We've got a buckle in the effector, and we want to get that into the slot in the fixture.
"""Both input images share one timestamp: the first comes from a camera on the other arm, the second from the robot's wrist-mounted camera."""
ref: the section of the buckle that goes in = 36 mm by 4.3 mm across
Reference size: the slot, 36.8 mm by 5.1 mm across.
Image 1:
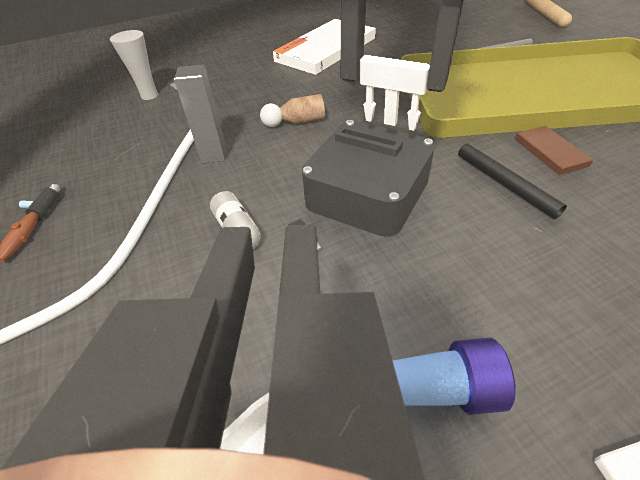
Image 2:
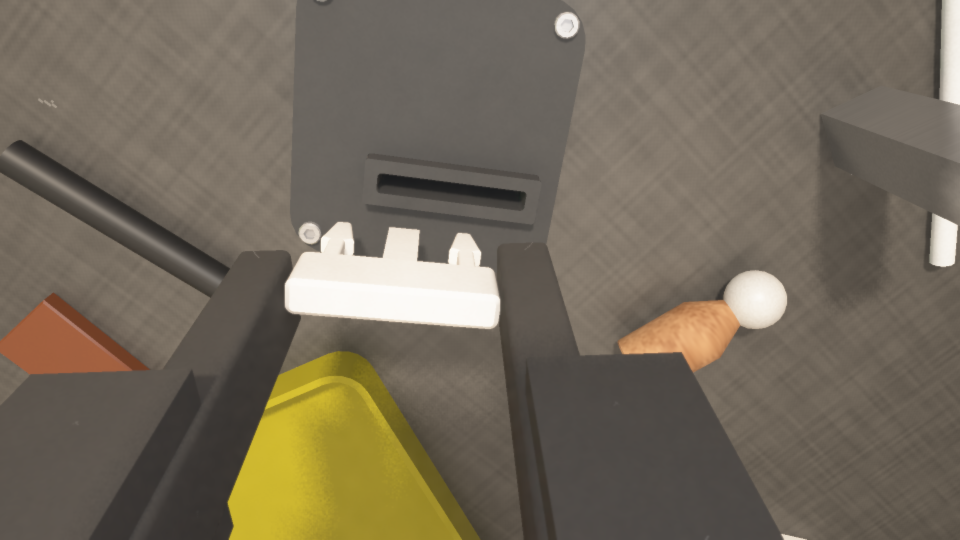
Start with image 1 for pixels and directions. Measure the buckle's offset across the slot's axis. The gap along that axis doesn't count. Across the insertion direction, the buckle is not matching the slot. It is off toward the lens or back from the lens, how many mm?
Back from the lens, 6.1 mm.
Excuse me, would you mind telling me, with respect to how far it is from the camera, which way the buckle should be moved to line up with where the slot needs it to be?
Nearer the camera
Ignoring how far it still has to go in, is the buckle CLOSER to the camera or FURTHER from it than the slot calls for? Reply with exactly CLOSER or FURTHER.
FURTHER
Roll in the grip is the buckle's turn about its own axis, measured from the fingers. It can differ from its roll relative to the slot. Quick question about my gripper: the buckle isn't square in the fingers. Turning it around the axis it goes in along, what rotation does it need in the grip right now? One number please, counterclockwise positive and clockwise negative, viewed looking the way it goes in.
8°
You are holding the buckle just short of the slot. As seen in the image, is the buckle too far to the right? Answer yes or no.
Yes
